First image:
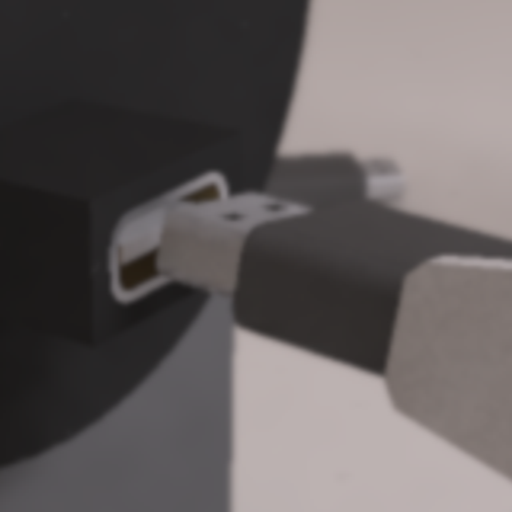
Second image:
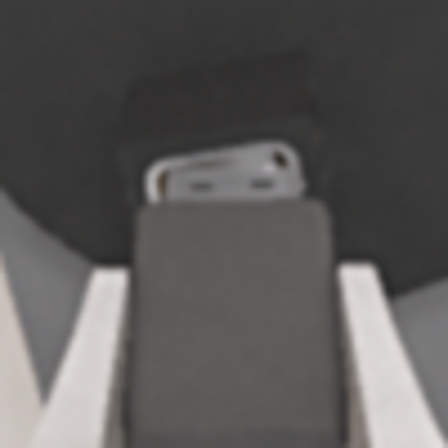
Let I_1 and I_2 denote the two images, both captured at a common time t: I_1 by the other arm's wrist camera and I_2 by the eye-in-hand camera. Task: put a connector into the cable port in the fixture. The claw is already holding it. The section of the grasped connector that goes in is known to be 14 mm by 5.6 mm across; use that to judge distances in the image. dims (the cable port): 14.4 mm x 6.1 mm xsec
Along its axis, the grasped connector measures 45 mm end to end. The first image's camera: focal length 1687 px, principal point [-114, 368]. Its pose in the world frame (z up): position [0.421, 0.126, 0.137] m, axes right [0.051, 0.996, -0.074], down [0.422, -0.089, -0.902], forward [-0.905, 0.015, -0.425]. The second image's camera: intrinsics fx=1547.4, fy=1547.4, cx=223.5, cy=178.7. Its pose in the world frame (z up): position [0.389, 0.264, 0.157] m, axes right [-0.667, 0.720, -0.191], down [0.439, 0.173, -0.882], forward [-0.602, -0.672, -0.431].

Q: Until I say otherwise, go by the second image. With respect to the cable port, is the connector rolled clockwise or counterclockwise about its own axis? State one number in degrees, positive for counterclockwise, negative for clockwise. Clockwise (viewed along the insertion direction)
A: -10.2
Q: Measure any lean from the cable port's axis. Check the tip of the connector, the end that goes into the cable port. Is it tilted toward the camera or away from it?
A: Toward the camera
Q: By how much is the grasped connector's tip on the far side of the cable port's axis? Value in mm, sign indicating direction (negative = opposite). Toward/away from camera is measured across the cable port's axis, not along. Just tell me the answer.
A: -0.8
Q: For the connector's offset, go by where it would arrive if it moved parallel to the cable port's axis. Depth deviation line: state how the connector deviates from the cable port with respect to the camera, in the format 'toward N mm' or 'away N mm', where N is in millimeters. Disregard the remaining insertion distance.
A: toward 0.8 mm
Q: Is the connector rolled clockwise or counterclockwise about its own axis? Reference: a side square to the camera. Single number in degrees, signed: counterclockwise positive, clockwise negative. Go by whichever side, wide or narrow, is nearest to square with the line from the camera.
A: 0.0
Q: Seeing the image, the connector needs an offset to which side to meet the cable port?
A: The left
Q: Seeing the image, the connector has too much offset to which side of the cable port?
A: The right
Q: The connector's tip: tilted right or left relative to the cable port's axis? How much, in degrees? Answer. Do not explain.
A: 0.7 degrees left
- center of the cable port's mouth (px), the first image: [170, 236]
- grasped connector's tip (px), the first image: [206, 232]
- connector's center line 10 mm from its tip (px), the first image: [312, 264]
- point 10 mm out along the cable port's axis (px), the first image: [273, 261]
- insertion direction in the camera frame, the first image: [-0.71, -0.25, 0.66]
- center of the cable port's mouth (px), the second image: [224, 184]
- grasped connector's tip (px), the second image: [232, 189]
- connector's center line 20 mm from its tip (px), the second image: [233, 296]
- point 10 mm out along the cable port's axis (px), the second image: [223, 228]
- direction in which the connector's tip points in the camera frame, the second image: [0.00, -0.49, 0.87]
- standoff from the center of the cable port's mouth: 2.9 mm
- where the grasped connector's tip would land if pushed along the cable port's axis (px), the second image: [232, 177]
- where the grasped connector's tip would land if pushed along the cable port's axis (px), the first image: [177, 225]
